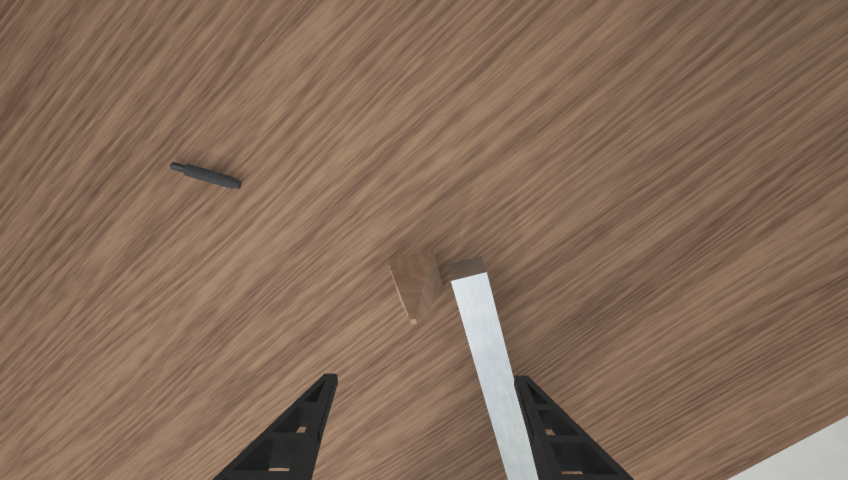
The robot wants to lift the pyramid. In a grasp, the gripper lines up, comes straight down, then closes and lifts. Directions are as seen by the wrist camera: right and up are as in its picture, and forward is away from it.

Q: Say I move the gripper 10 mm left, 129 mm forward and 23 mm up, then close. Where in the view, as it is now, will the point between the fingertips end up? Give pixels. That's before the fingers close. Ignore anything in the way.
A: (410, 285)

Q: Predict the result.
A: The fingers miss it, and close on air.

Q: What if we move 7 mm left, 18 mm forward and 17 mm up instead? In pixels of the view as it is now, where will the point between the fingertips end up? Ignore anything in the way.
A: (409, 326)

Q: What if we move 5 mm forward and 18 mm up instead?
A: (425, 329)

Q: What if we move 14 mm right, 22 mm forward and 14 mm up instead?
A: (456, 331)

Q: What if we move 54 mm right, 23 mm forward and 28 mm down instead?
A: (545, 425)

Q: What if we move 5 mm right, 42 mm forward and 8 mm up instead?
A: (435, 336)

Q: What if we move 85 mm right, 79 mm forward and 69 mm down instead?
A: (574, 455)

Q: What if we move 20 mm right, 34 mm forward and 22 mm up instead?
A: (468, 308)

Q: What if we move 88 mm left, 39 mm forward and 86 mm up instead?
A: (242, 173)
